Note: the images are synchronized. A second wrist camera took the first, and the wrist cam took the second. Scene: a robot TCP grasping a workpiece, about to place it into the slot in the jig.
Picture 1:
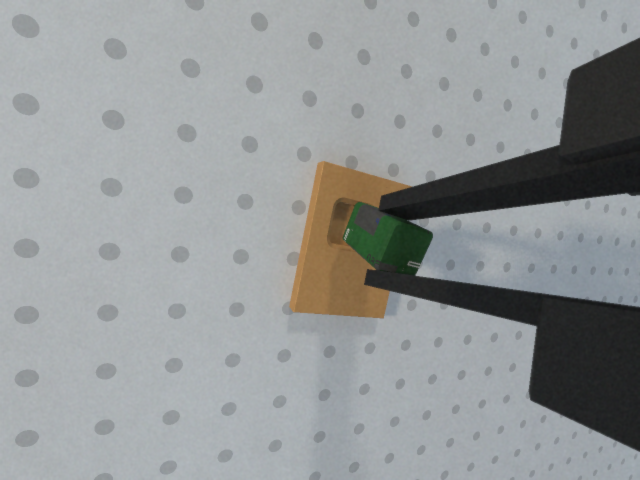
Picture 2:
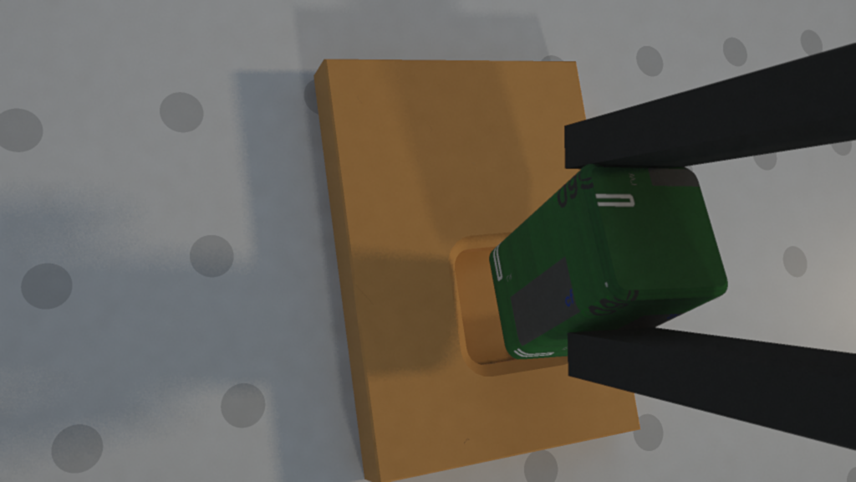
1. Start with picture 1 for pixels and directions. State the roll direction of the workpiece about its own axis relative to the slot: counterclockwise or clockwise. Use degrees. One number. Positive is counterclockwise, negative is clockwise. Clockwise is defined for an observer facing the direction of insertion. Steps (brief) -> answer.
Across its tip, its midline runs from [358, 242] to [372, 208]
Matched to the slot, that would run from [360, 242] to [371, 207]
So it's rolled about 4° clockwise
Answer: -4
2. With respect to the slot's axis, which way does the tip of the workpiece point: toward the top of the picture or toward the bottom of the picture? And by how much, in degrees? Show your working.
Tip at [365, 225]
30 mm back along its center line: [404, 251]
If it were straight, that would be at [410, 233]
The difference has a component of 18.2 px toward the bottom of the picture
At about 2.95 px/mm, that's 18.2 / 2.95 = 6.2 mm
Its tail end leans asin(6.2 / 30) = 12° that way, so its tip points toward the top of the picture
Answer: up, 12°
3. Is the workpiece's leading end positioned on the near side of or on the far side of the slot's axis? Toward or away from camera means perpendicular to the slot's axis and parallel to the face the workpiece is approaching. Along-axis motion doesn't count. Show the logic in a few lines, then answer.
Picture 1: tip at [365, 225], slot at [353, 226]
Picture 2: tip at [545, 302], slot at [517, 300]
Let g be the gap along the axis, d the offset away from picture 1's camera, and s the offset downward in picture 1
s ≈ -1.3 mm
In picture 1 it looks 5.3 mm out along the axis: 0.47 g + 0.89 d + 0.01 s = 5.3
In picture 2 it looks 4.3 mm out along the axis: 0.48 g - 0.87 d + 0.07 s = 4.3
Solving: g = 10.2 mm, d = 0.6 mm
Answer: far side
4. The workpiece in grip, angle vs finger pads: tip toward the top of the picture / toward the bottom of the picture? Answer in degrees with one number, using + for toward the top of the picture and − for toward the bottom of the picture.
21
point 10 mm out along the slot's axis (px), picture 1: [363, 228]
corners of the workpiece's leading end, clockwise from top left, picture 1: [356, 202], [387, 213], [373, 246], [343, 238]
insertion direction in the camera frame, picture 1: [-0.35, -0.14, 0.93]
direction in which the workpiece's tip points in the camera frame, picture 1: [-0.30, -0.34, 0.89]
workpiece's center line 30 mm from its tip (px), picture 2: [656, 228]
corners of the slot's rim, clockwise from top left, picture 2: [456, 248], [557, 239], [576, 351], [474, 367]
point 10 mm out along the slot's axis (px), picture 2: [547, 294]
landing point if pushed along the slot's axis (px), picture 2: [515, 308]
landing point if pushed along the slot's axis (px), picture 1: [354, 223]
